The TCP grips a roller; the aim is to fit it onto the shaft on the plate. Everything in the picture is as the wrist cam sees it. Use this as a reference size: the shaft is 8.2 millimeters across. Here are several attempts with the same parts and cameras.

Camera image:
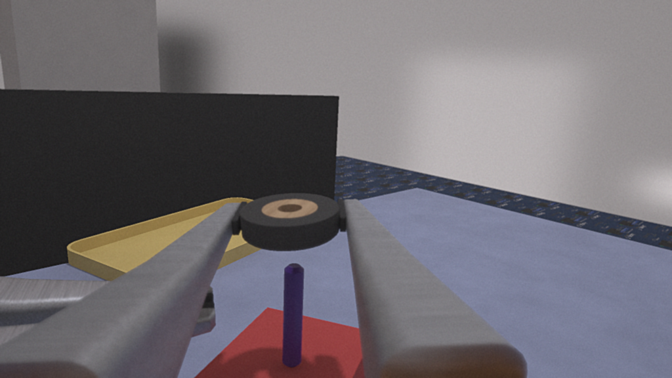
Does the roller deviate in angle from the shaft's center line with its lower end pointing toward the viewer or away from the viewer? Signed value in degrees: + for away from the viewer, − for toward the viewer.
3

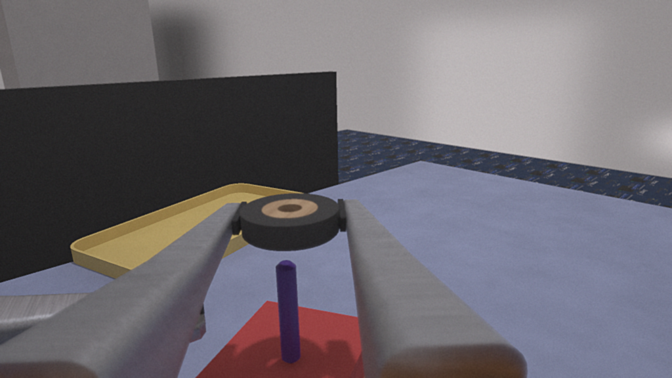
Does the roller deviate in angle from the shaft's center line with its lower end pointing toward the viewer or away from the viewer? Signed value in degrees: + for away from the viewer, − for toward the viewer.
0

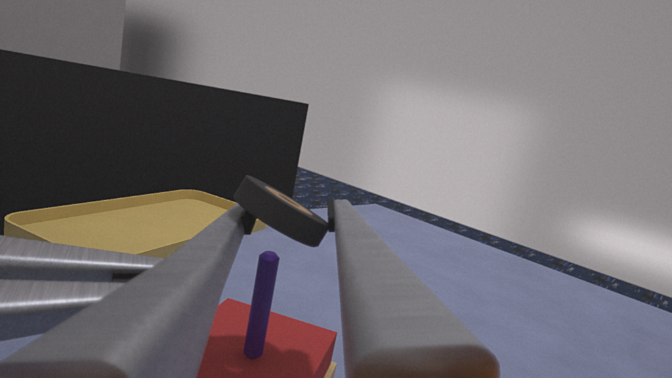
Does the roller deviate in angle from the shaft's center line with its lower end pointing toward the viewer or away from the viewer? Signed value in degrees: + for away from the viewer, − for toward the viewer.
-9

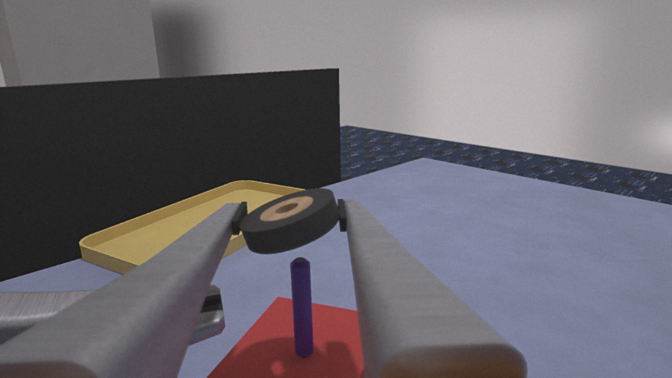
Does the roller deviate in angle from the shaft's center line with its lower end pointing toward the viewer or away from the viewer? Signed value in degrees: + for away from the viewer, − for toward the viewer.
-2

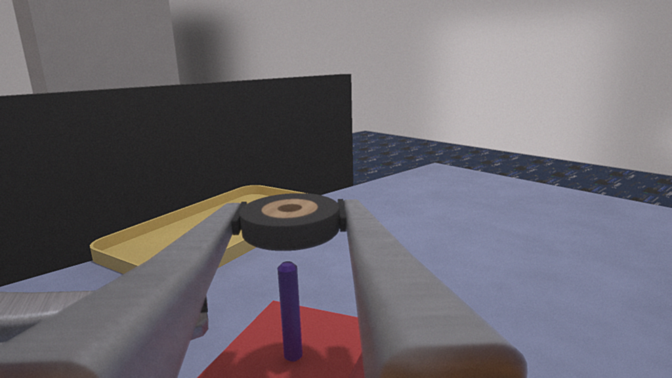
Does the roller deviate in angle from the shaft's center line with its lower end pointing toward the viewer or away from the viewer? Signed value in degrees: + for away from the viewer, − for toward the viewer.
0

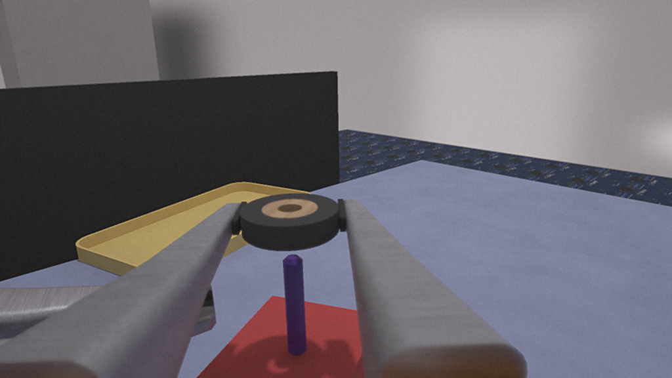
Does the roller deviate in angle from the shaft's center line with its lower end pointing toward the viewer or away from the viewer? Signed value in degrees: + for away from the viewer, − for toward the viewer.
0

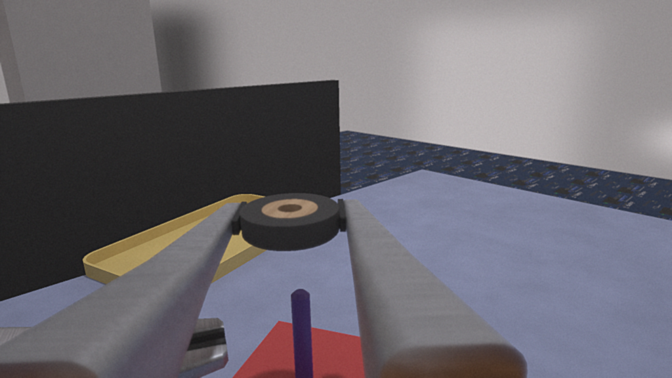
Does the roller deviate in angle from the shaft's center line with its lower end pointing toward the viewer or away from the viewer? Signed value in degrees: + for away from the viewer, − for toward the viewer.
0
